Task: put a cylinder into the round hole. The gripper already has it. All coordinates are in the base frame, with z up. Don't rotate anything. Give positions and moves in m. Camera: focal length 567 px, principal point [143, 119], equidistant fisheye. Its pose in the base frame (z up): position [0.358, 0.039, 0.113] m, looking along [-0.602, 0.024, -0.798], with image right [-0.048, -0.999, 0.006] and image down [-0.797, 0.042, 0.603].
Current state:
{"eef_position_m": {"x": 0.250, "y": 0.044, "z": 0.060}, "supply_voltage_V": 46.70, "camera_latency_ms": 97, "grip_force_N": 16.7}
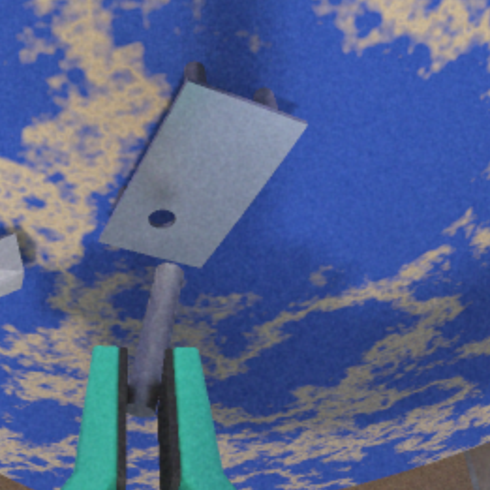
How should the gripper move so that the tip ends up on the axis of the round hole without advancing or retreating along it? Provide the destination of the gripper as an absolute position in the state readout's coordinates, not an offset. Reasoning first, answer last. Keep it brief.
Now at {"x": 0.250, "y": 0.044, "z": 0.060}
Move by {"x": 0.004, "y": 0.001, "z": 0.000}
x: 0.250 + 0.004 = 0.254
y: 0.044 + 0.001 = 0.045
z: 0.060 + 0.000 = 0.060
Final answer: {"x": 0.254, "y": 0.045, "z": 0.060}

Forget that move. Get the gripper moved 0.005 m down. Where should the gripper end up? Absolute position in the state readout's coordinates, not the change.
{"x": 0.250, "y": 0.044, "z": 0.055}
